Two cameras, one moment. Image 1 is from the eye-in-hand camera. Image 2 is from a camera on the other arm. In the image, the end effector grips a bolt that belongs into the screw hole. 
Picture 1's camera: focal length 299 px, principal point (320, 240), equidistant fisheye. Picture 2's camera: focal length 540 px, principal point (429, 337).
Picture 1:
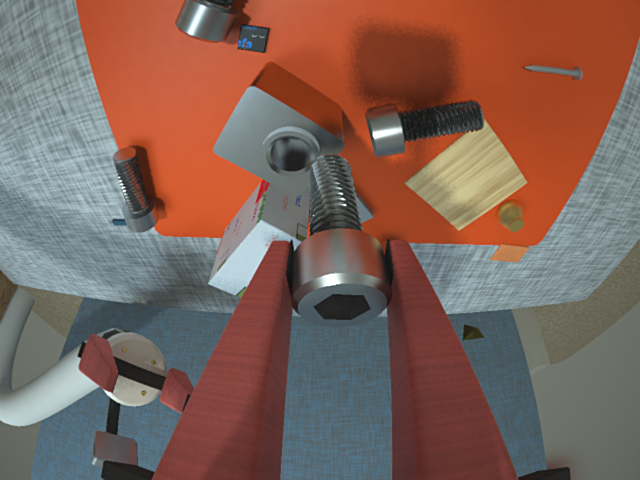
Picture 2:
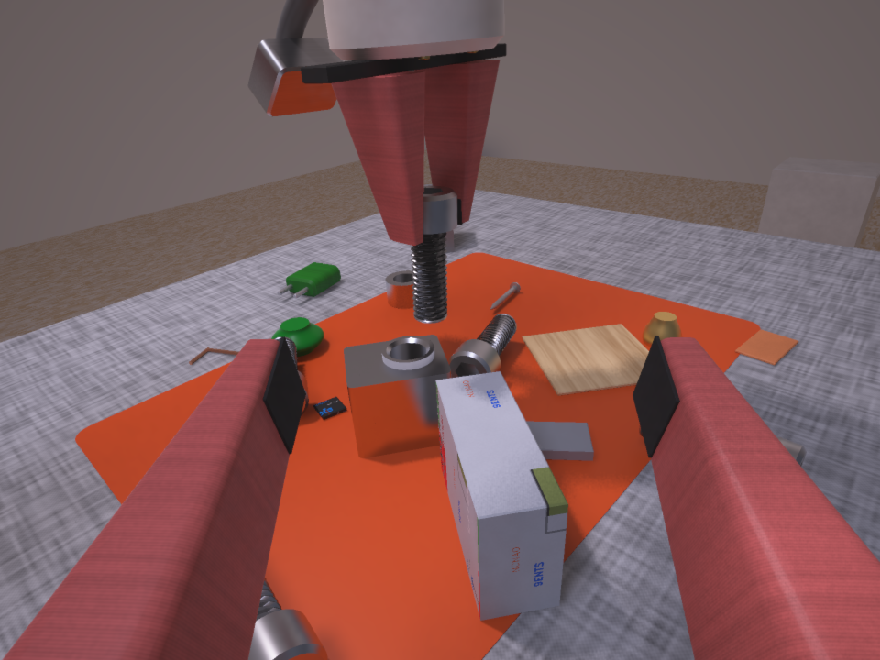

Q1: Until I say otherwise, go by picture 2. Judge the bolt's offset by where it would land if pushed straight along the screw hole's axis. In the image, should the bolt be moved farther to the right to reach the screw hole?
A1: No

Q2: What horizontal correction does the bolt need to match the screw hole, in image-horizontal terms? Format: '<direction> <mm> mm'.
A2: left 14.3 mm

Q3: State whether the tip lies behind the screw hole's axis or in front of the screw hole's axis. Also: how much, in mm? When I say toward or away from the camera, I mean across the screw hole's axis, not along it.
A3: 13.8 mm behind

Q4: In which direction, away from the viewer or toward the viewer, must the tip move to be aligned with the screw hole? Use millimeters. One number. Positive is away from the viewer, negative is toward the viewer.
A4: -13.8

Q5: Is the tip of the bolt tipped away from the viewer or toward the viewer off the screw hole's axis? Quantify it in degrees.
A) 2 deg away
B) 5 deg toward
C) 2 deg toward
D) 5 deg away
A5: C

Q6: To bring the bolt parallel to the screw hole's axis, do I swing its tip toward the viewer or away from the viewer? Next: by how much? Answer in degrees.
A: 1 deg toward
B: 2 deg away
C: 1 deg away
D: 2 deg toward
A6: B

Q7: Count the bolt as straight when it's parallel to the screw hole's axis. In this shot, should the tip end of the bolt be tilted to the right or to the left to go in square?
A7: It should be tilted to the right.

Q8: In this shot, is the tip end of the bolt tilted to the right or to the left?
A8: It's tilted to the left.

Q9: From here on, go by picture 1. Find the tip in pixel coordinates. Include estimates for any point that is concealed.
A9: (330, 170)

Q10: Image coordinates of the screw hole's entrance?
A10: (290, 157)

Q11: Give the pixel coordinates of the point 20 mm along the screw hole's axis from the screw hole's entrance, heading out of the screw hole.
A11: (285, 180)

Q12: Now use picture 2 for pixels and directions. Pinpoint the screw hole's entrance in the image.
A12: (408, 348)

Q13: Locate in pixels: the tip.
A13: (430, 316)

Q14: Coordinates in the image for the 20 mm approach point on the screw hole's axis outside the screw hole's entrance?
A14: (405, 317)

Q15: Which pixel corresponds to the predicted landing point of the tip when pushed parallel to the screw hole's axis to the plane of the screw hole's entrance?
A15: (431, 334)

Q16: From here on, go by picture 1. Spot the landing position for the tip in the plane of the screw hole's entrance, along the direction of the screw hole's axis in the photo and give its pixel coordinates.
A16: (329, 157)

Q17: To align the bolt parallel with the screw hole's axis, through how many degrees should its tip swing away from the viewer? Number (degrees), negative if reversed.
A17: -1
